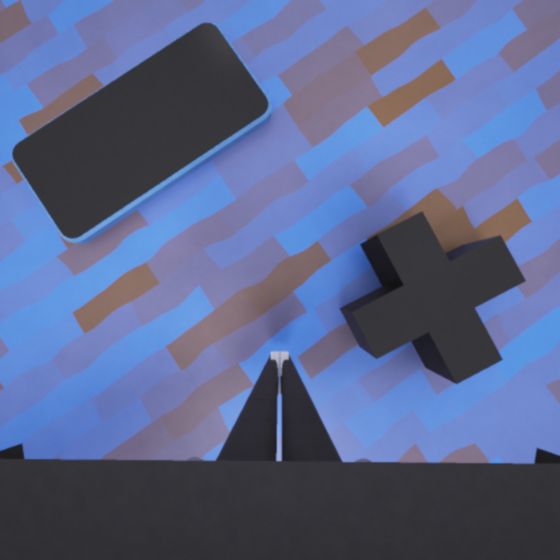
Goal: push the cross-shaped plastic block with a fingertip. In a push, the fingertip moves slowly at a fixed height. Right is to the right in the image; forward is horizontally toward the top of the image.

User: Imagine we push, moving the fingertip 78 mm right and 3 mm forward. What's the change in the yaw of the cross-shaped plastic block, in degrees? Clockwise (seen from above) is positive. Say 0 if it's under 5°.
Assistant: -27

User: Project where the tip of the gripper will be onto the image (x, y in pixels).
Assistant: (415, 353)

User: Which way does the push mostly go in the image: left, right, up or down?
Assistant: right

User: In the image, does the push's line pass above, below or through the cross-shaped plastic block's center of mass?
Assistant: Below it
